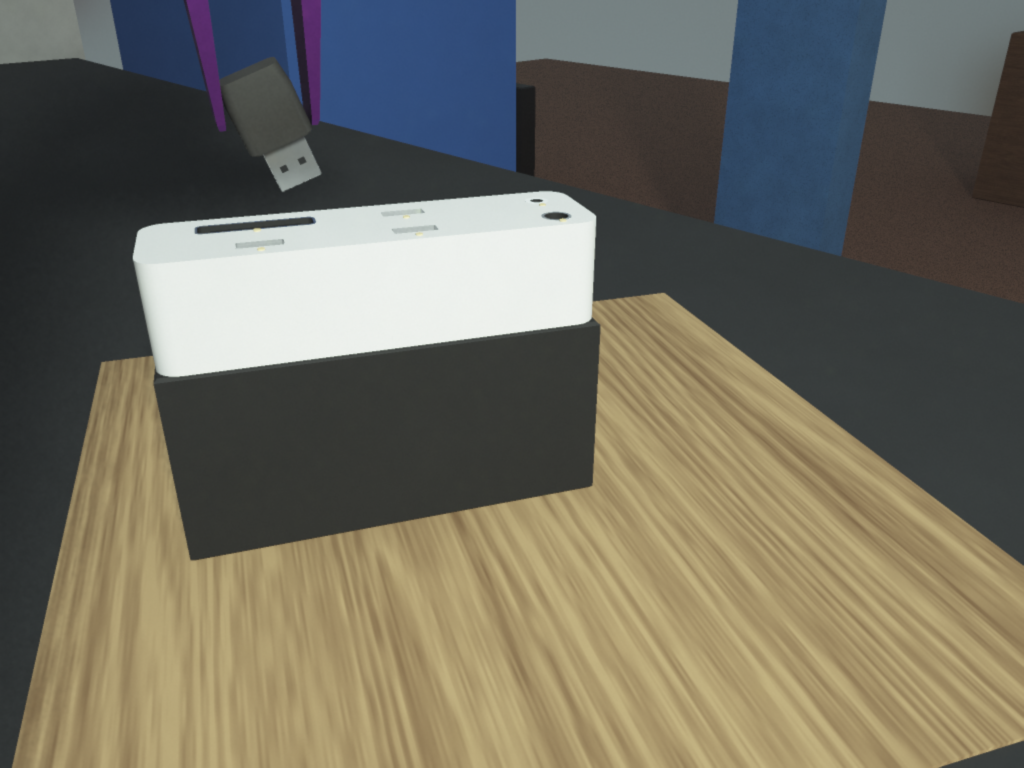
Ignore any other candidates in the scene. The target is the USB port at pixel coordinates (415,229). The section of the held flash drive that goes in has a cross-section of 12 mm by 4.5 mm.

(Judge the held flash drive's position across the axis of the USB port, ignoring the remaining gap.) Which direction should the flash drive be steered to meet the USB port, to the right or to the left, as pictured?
It should be steered to the right.
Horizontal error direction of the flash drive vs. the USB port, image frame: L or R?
L
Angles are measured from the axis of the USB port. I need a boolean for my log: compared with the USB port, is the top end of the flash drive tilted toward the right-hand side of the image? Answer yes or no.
no
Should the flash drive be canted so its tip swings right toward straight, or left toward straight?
Left
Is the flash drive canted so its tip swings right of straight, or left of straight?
Right
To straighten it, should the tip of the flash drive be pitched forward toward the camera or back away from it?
The tip should be pitched forward toward the camera.
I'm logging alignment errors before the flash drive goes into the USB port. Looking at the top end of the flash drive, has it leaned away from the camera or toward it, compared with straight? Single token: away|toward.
toward
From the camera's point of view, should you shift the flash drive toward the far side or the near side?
The near side
